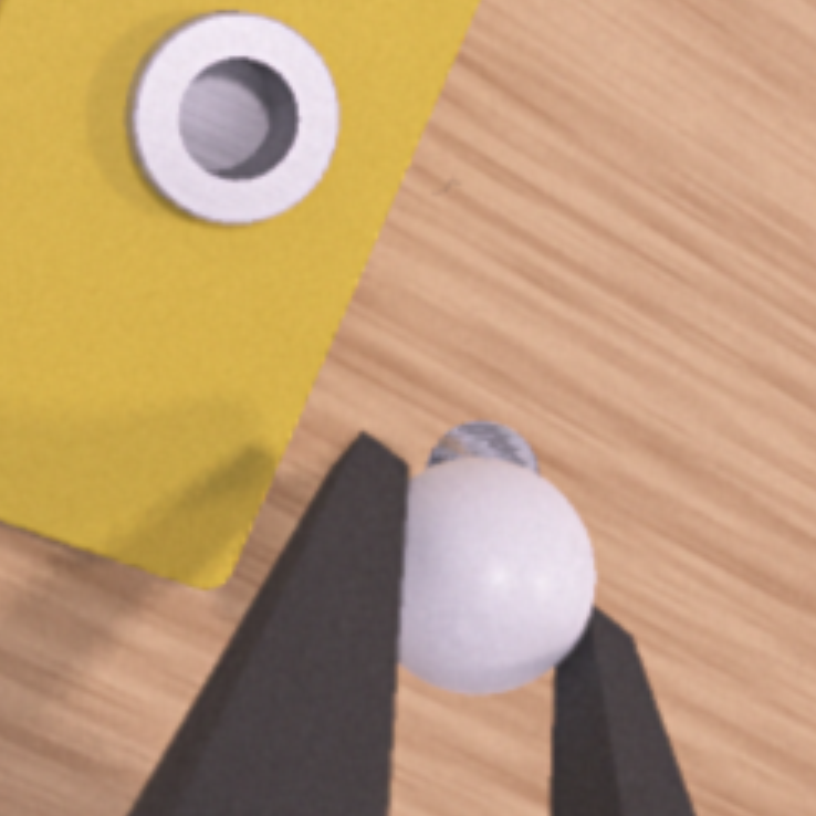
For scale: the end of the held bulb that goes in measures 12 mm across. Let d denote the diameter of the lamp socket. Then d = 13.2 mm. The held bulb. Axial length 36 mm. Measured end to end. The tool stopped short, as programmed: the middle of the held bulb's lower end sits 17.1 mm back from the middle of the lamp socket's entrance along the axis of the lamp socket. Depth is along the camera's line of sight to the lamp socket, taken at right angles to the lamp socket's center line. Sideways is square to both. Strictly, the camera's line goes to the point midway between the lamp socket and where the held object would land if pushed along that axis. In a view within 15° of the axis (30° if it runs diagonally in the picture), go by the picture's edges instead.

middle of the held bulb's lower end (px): (481, 470)
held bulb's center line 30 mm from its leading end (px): (476, 597)
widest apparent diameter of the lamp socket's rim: 125 px
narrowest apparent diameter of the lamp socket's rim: 121 px
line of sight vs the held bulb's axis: 22°
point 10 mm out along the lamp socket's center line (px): (263, 126)
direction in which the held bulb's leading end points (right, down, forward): [0.06, -0.31, 0.95]
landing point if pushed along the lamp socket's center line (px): (427, 433)

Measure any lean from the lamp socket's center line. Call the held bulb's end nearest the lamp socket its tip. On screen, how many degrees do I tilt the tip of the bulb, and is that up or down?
17°, down

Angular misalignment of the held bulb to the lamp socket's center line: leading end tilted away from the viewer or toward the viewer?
away

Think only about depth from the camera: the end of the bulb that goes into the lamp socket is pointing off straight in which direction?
Away from the camera

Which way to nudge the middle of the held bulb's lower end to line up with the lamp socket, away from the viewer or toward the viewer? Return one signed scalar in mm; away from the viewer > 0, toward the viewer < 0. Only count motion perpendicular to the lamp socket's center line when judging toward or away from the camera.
-36.0

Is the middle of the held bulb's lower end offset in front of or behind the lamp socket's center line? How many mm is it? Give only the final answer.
behind, 36.0 mm
